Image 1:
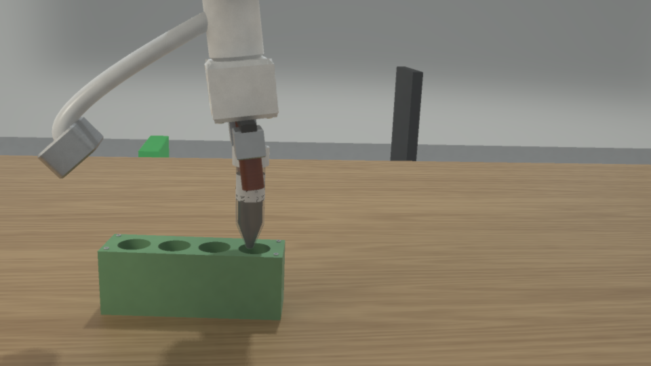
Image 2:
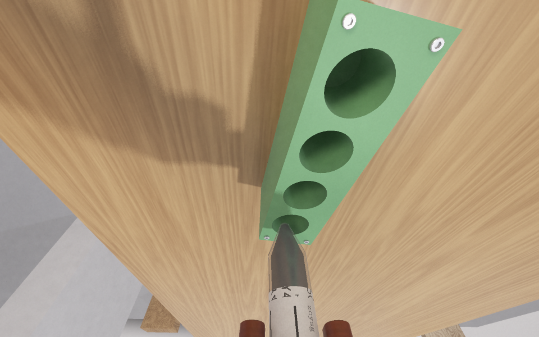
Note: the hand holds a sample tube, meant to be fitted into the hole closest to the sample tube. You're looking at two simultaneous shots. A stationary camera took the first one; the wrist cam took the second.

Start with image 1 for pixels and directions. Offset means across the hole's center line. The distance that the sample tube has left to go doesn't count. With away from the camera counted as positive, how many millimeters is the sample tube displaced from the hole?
-5.0 mm
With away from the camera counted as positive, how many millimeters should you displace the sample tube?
5.0 mm
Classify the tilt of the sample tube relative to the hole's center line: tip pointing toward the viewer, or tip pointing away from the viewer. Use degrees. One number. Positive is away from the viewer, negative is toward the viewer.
-1
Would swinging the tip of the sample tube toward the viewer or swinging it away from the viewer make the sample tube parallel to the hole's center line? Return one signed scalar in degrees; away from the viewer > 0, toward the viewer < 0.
1
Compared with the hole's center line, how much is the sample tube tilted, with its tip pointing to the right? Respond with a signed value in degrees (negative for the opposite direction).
0
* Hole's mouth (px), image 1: [254, 248]
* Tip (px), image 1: [249, 247]
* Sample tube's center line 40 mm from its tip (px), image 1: [250, 201]
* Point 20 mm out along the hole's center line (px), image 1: [254, 225]
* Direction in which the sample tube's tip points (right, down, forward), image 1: [-0.04, 0.97, 0.23]
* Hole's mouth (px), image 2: [290, 225]
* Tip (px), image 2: [284, 225]
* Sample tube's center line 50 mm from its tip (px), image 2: [291, 311]
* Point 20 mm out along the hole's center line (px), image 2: [292, 252]
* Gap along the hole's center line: 2.4 mm
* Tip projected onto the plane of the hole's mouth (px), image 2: [284, 222]
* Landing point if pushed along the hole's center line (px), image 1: [249, 250]
